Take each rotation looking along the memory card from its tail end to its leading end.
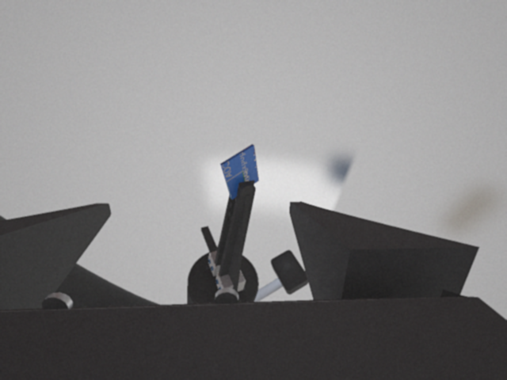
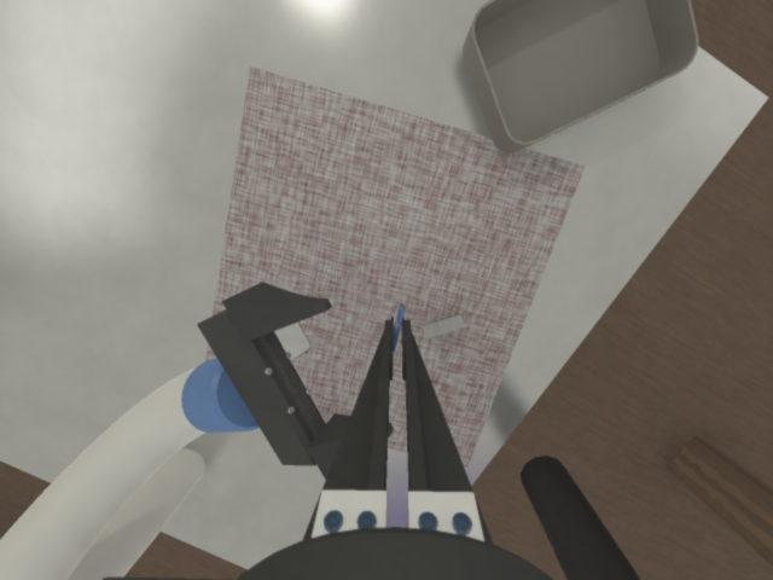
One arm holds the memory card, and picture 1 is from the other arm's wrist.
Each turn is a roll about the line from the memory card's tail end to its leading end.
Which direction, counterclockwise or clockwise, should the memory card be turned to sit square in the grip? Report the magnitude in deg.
counterclockwise, 13°
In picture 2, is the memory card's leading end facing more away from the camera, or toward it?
away
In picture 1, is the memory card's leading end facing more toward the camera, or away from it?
toward
